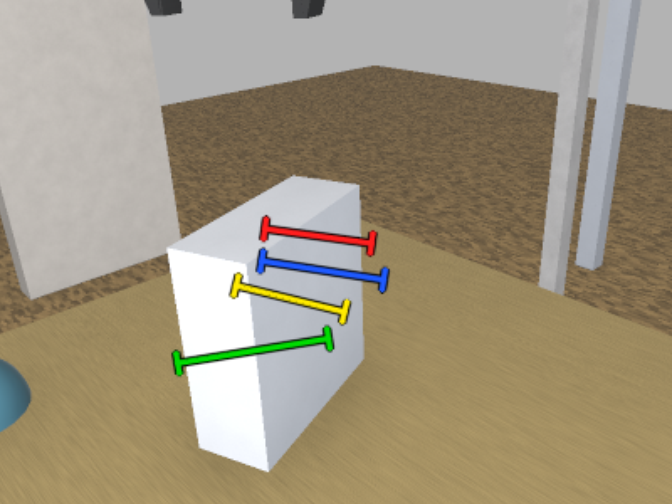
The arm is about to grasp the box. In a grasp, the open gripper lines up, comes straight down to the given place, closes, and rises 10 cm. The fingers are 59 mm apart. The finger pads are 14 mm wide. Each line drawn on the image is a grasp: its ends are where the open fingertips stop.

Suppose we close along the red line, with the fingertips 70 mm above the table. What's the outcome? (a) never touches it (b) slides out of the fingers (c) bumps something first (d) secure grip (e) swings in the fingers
d
